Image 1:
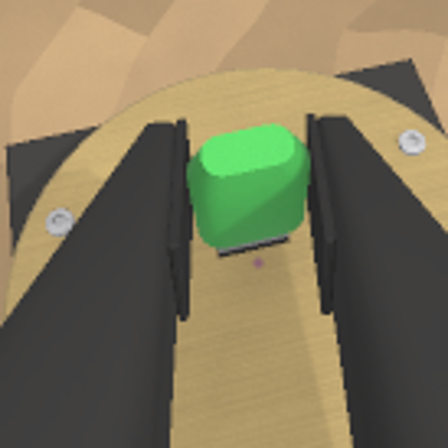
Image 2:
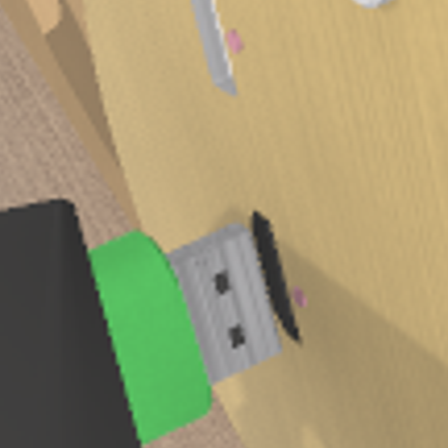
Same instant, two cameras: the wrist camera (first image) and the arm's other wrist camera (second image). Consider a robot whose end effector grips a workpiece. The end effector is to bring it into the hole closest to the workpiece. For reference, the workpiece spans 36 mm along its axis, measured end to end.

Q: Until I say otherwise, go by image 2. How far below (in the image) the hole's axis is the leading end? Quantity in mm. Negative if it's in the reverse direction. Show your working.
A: Leading end at (257, 283), hole at (273, 275)
Gap along the axis ≈ 1.9 mm
Pushed straight in, it lands at (273, 275)
Its miss has a component of 0.3 px down in the image
Scale that way ≈ 10.28 px/mm
Offset = 0.3 / 10.28 = 0.0 mm
Answer: 0.0
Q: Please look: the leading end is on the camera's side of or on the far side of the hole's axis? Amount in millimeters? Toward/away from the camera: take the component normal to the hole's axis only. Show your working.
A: Image 2: leading end at (257, 283), hole at (273, 275)
Image 1: leading end at (251, 234), hole at (251, 238)
Let g be the gap along the axis, d the offset away from image 2's camera, and s the offset downward in image 2
s ≈ 0.0 mm
In image 2 it looks 1.8 mm out along the axis: 0.95 g + 0.32 d = 1.8
In image 1 it looks 0.0 mm across the axis (right is positive): -0.69 d - 0.72 s = 0.0
Solving: g = 1.9 mm, d = 0.0 mm
Answer: 0.0 mm
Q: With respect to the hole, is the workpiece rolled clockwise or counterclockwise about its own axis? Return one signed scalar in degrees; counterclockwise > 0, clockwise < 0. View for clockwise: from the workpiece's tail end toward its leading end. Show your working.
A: Across its leading end, its midline runs from (240, 222) to (272, 341)
Matched to the hole, that would run from (240, 222) to (272, 341)
So it's rolled about 0°
Answer: 0
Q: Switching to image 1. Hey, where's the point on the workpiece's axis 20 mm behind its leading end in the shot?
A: (249, 192)
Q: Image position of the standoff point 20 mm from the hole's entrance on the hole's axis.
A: (249, 196)
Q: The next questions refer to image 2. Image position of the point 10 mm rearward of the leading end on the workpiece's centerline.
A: (167, 324)
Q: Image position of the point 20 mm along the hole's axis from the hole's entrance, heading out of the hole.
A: (91, 359)
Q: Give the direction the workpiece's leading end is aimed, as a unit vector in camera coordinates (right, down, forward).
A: [0.91, -0.39, 0.16]
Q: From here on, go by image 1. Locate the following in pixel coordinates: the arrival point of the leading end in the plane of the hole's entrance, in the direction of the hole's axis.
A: (251, 238)
